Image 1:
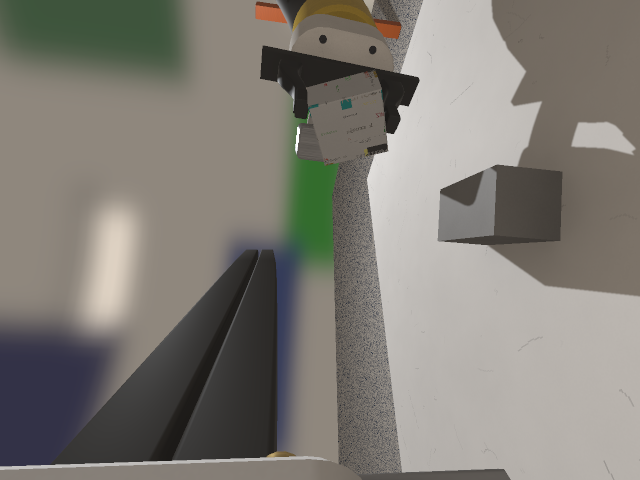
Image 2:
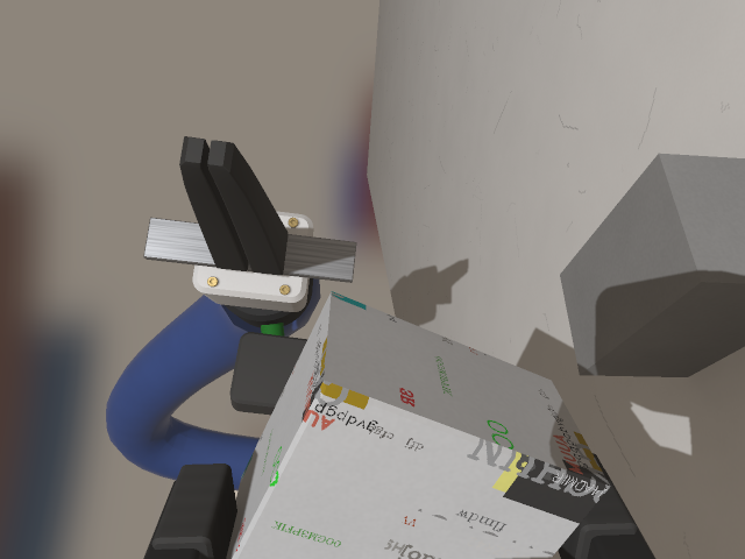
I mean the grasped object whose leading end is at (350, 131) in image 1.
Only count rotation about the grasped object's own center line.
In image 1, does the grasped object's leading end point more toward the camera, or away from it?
toward
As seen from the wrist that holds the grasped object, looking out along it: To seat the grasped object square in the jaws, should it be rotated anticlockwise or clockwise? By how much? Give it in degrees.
anticlockwise, 26°
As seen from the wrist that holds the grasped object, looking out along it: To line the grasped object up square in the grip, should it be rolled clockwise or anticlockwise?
anticlockwise
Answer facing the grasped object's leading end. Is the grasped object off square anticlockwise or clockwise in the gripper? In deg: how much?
anticlockwise, 26°
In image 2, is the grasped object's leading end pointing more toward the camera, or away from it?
away
